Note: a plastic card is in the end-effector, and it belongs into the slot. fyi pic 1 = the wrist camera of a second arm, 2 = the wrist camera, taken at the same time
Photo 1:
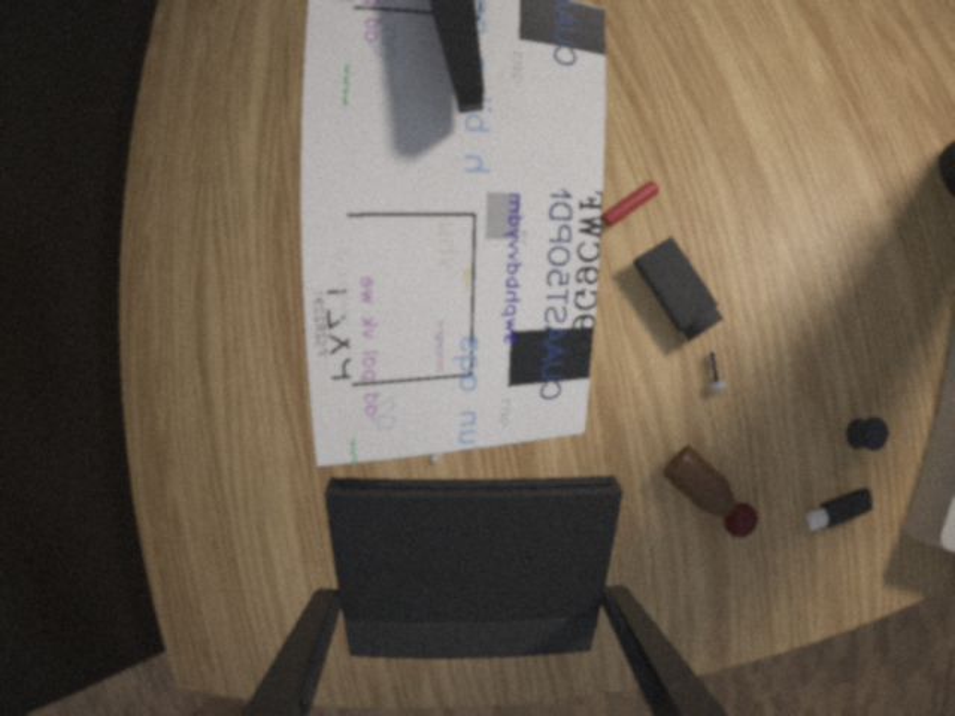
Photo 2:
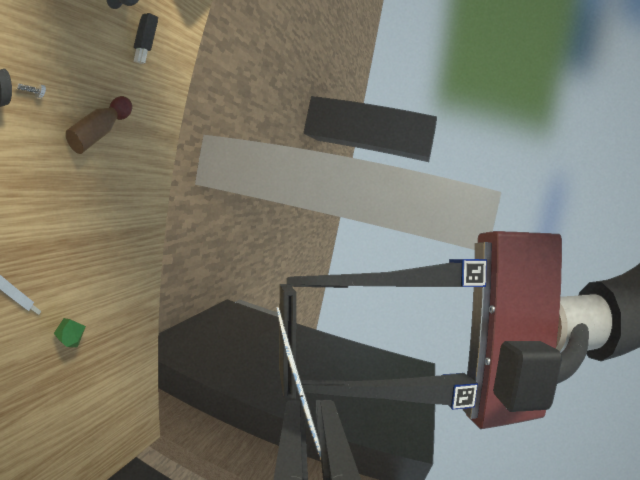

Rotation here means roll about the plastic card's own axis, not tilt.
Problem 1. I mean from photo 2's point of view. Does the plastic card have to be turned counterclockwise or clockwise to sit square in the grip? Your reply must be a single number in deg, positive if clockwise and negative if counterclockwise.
16
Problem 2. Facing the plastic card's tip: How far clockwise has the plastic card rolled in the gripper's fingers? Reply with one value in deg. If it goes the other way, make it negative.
16
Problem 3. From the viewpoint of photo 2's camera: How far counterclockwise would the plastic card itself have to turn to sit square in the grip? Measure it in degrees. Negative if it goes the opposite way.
-16
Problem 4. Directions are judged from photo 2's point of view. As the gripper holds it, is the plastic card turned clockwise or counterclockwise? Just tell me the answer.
counterclockwise
